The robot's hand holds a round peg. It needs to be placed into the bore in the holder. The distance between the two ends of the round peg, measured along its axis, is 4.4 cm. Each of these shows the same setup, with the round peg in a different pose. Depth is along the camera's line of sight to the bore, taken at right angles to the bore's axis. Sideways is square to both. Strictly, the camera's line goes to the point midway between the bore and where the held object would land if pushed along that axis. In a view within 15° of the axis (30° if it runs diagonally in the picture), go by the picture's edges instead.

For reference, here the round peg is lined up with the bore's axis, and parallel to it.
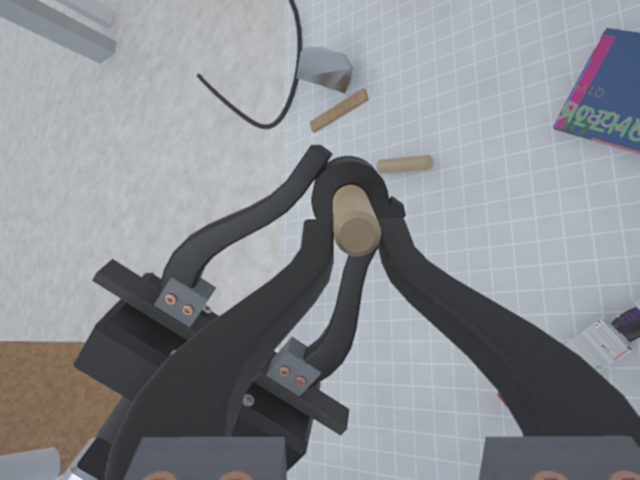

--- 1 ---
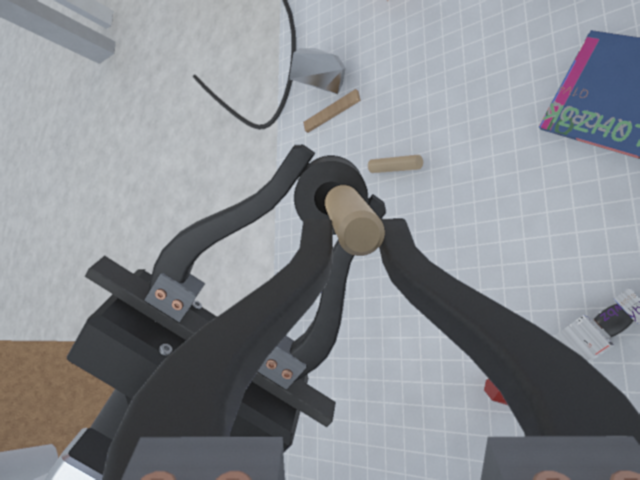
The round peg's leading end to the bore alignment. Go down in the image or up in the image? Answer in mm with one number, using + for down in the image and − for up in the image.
0
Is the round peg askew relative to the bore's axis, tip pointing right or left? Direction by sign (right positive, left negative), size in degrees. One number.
-5

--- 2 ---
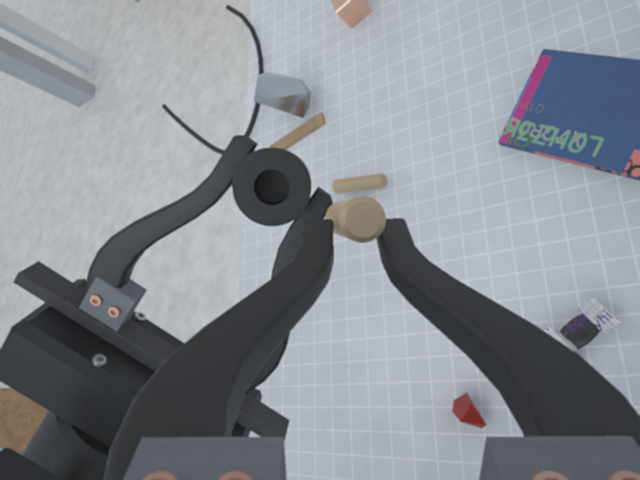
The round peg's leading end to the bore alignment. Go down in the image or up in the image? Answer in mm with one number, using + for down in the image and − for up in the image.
-10
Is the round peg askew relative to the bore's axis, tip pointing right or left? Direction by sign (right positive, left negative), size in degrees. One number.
-3

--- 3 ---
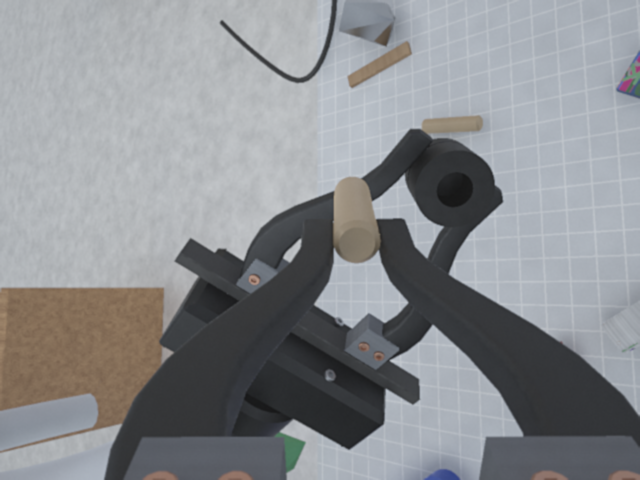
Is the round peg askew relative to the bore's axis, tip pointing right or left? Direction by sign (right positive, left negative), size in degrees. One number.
1

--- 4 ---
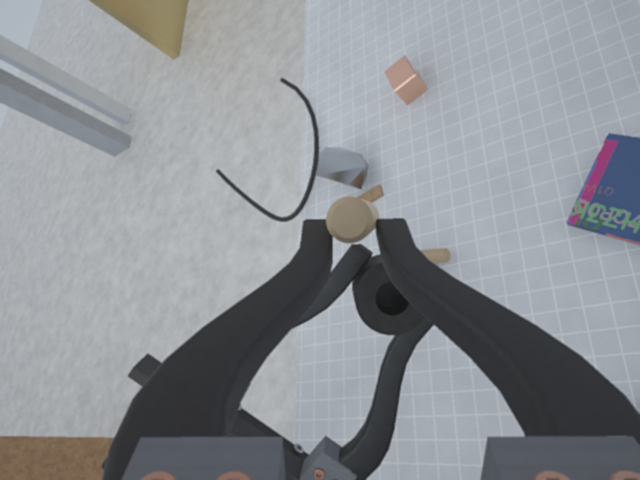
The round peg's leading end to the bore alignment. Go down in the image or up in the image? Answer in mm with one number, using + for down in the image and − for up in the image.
27
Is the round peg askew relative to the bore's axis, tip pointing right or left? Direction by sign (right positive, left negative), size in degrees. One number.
8

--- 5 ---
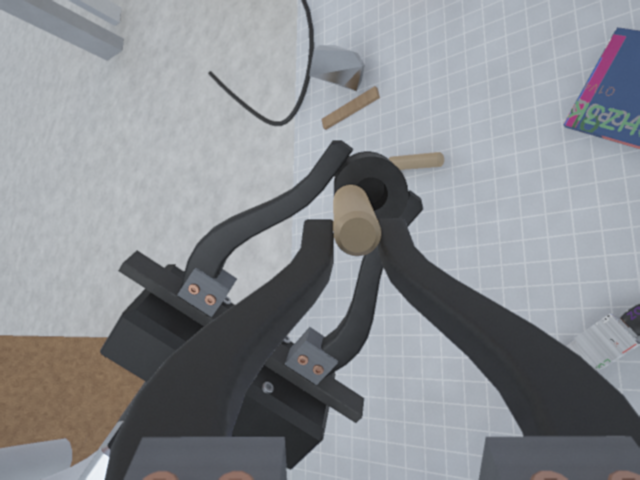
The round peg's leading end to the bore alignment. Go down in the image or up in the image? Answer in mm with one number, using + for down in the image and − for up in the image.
-1
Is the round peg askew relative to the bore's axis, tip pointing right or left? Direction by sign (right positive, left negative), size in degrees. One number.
-1

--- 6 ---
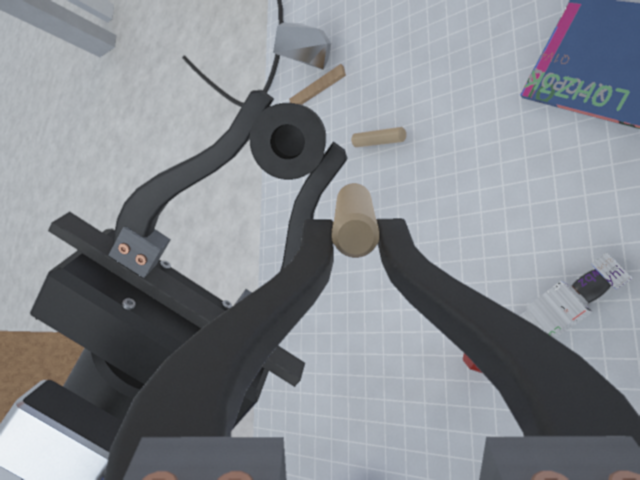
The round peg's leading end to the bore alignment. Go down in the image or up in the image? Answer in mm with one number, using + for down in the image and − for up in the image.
-17
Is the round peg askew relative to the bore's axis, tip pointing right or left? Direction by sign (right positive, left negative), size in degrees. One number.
2

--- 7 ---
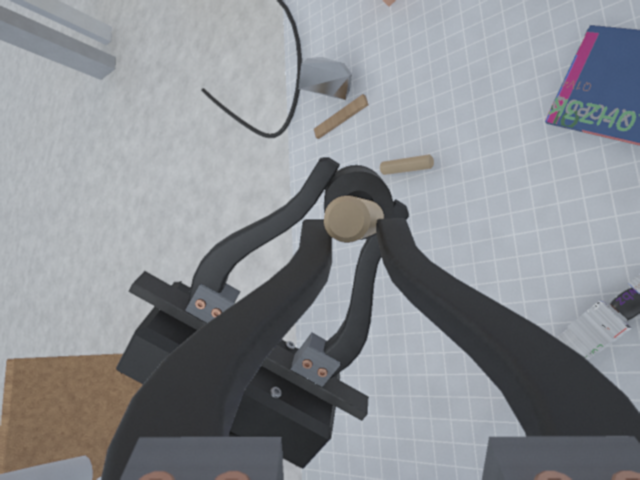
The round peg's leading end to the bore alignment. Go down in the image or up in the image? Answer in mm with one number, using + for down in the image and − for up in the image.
0
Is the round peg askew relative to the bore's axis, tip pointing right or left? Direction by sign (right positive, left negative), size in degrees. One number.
11
